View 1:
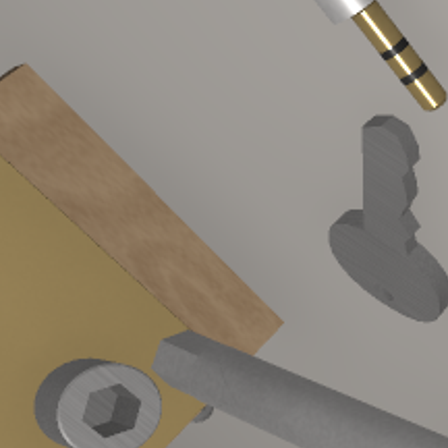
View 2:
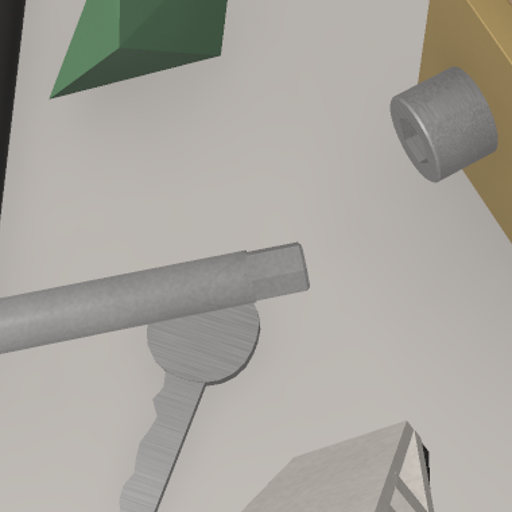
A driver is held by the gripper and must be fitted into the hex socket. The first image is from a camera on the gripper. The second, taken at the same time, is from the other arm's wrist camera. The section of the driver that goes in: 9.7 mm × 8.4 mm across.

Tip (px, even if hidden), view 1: (176, 356)
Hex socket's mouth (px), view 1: (112, 410)
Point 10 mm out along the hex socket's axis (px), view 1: (134, 417)
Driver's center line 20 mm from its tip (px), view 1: (258, 392)
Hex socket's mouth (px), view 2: (413, 140)
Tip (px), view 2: (305, 265)
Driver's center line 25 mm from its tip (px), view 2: (168, 292)
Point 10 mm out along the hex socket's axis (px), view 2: (366, 165)
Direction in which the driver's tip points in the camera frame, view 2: [0.97, -0.20, 0.12]
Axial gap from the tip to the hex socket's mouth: 27.5 mm
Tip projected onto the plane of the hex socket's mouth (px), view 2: (433, 196)
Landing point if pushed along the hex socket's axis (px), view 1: (112, 345)

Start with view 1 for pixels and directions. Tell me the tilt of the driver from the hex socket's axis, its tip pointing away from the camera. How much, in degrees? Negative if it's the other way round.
-16

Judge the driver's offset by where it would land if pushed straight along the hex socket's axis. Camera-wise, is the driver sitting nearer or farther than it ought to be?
nearer

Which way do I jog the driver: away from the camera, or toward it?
away

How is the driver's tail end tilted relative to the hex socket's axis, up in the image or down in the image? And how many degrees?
8° down

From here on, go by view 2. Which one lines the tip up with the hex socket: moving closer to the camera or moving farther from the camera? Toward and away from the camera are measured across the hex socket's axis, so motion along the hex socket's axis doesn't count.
Closer

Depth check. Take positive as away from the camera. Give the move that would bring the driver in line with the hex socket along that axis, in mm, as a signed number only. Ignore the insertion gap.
-5.3
